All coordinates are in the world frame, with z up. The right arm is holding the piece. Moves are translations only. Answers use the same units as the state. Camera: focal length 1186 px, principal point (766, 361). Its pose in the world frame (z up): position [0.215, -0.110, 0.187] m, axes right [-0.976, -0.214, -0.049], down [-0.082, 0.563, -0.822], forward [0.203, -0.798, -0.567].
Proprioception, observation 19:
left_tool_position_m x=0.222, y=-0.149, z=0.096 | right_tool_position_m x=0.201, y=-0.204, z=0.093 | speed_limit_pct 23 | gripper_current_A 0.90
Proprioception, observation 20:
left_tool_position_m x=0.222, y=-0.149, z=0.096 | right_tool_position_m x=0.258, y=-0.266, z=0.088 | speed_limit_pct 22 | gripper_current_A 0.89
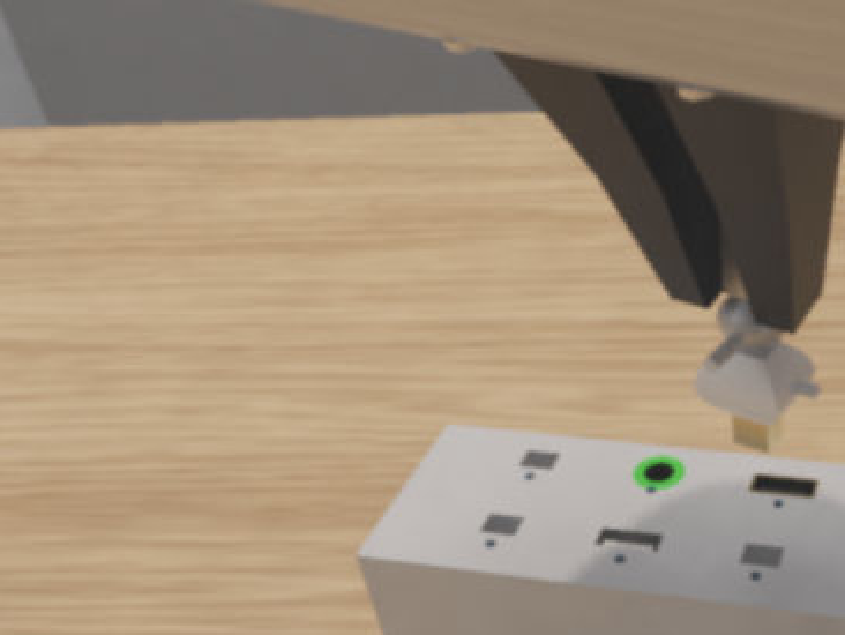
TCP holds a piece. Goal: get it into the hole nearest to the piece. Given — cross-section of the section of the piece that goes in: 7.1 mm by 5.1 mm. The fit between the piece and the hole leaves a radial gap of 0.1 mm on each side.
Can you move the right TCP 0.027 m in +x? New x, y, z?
x=0.285, y=-0.266, z=0.088
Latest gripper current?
0.89 A
